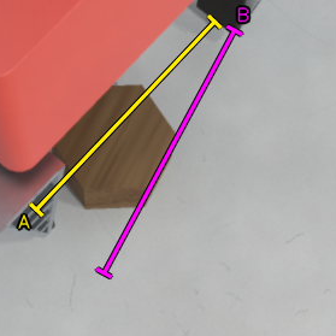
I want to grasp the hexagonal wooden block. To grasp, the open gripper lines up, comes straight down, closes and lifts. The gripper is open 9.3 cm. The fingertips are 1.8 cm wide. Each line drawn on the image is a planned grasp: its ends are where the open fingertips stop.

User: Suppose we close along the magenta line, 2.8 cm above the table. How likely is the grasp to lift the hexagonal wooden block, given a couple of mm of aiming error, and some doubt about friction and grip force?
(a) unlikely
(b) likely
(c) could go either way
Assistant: a
